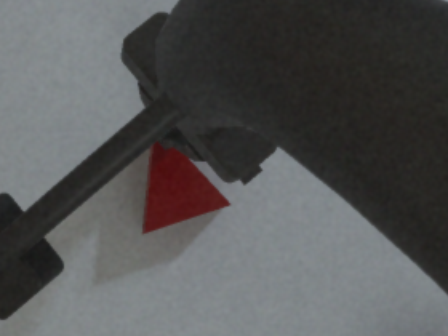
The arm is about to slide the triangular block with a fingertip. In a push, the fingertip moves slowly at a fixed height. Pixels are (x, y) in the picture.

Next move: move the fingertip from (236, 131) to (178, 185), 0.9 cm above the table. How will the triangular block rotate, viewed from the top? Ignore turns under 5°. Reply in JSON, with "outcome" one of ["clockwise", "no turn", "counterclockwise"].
{"outcome": "no turn"}
